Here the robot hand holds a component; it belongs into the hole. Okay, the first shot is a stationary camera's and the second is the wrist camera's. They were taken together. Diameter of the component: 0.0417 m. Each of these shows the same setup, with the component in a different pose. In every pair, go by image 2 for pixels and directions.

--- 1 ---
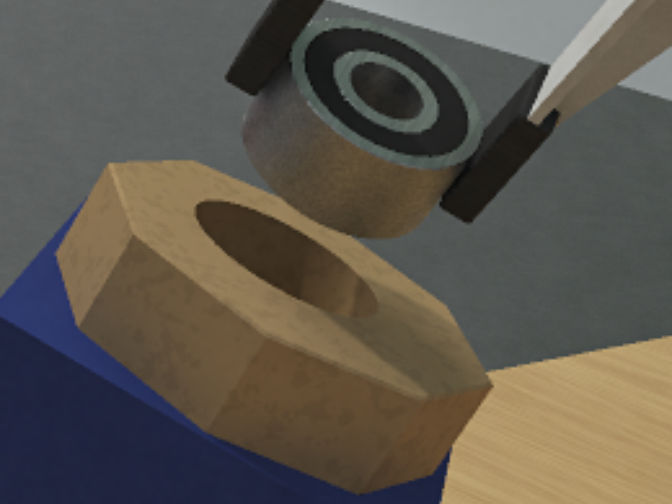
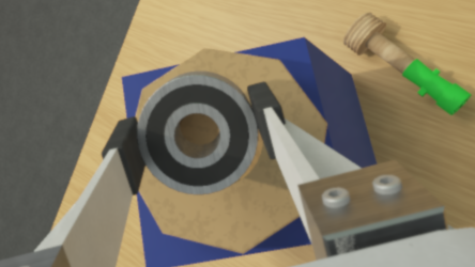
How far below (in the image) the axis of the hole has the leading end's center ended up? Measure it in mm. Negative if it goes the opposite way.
-2
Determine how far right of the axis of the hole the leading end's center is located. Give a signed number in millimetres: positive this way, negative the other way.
-2
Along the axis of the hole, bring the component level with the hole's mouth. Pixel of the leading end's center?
(208, 132)

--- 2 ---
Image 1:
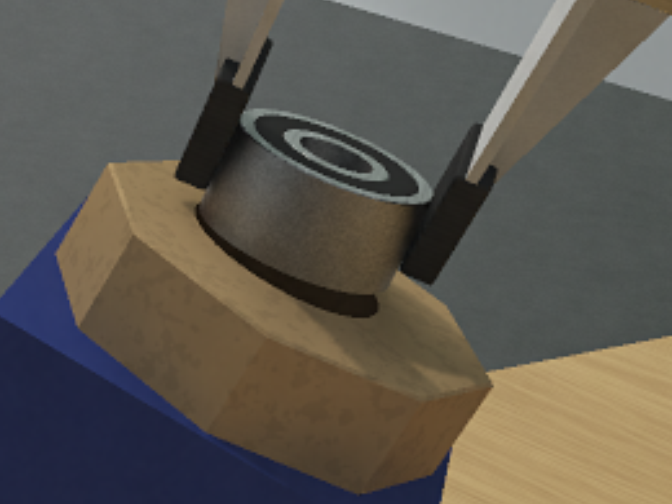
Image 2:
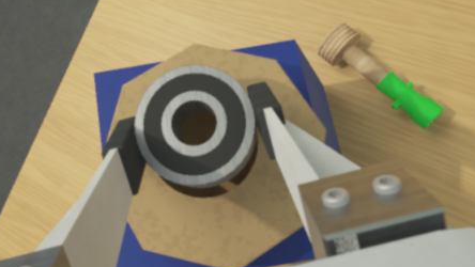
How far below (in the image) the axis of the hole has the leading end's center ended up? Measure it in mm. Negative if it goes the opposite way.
-3
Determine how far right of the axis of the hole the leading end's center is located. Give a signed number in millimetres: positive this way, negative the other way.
-1
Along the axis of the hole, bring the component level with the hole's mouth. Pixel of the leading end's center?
(201, 133)

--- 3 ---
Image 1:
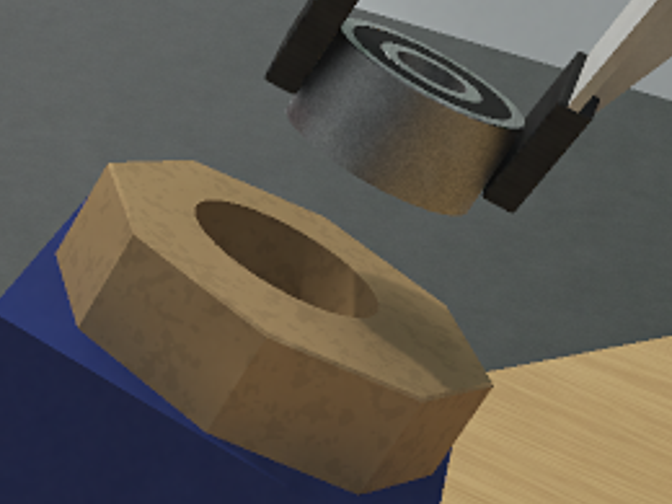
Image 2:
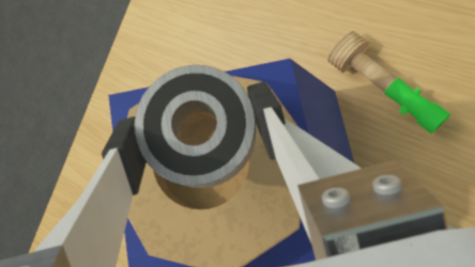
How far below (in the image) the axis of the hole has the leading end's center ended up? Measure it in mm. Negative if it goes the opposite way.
-8
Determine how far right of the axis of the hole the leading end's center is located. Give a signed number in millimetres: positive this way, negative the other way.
+4
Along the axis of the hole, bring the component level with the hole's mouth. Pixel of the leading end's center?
(208, 141)

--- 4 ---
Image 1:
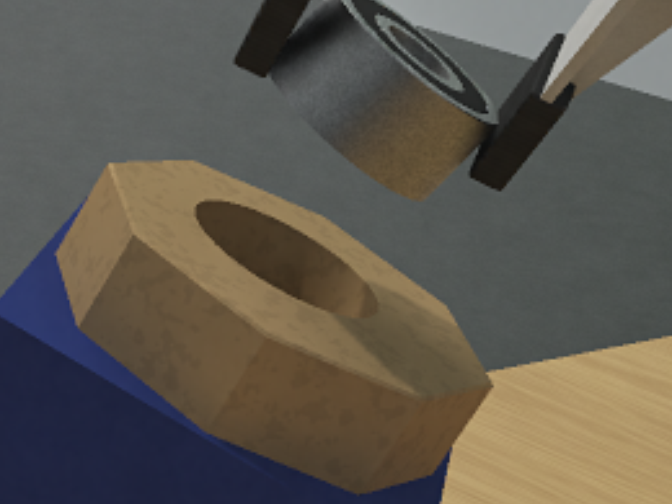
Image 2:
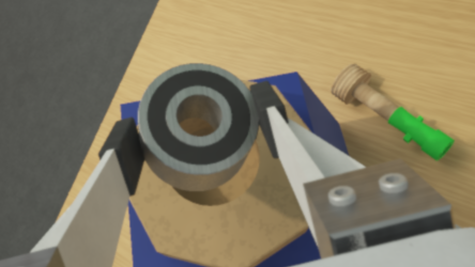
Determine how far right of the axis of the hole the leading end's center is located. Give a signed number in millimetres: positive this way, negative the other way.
-3
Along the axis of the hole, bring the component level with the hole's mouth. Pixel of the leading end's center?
(203, 158)

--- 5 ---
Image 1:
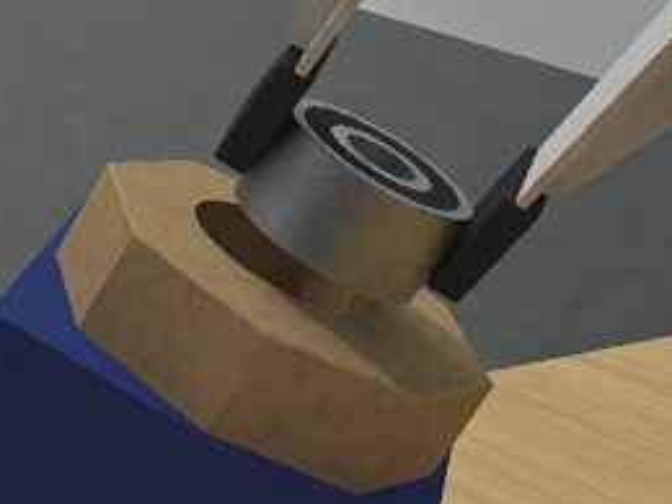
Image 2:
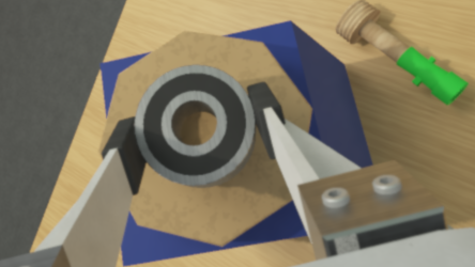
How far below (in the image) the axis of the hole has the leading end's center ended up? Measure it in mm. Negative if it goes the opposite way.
+5
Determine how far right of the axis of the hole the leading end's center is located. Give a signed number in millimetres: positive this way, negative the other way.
+5
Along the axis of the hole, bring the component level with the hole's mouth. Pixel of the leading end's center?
(204, 135)
